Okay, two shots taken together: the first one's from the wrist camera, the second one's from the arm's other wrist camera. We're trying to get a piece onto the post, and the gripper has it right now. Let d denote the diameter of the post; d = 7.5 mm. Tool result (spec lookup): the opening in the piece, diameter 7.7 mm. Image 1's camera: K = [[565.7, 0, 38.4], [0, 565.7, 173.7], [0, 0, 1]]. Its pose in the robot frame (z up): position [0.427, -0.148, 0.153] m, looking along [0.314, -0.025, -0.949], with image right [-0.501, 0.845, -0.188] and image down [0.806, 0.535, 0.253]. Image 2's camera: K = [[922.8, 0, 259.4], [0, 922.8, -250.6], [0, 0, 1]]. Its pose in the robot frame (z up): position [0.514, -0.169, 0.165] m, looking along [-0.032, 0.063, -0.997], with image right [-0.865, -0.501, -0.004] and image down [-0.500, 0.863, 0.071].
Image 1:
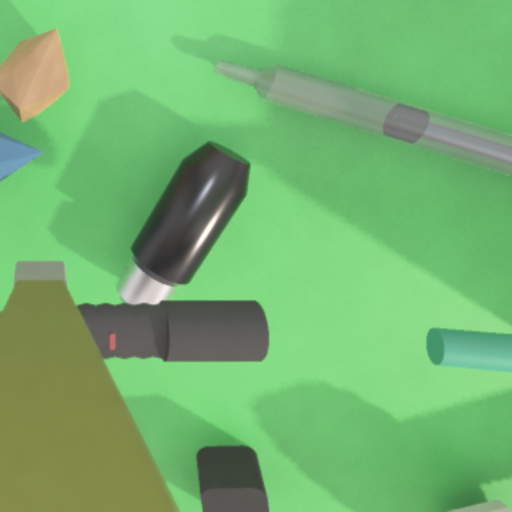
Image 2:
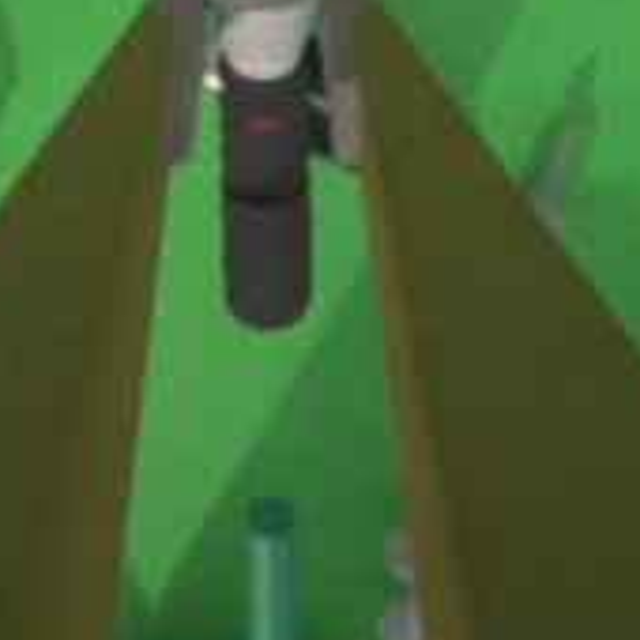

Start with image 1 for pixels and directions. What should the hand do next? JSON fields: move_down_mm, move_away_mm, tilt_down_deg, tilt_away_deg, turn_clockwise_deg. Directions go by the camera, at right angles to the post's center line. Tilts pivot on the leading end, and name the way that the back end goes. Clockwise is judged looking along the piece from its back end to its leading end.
{"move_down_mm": 0.0, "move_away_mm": 0.1, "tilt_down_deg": -5, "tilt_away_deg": 10, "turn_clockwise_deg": 0}
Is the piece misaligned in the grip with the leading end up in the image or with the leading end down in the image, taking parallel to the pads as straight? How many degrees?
0°
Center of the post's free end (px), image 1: [434, 346]
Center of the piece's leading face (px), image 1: [258, 330]
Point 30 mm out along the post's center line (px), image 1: [279, 332]
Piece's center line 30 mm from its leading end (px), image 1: [119, 331]
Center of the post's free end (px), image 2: [271, 516]
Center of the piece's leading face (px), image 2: [267, 295]
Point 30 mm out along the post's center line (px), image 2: [267, 323]
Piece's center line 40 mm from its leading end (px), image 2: [263, 52]
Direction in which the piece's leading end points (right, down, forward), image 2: [0.02, 0.97, 0.26]
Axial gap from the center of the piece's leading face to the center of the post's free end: 34 mm
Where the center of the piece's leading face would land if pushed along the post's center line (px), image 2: [271, 517]
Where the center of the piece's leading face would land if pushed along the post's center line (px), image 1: [435, 346]
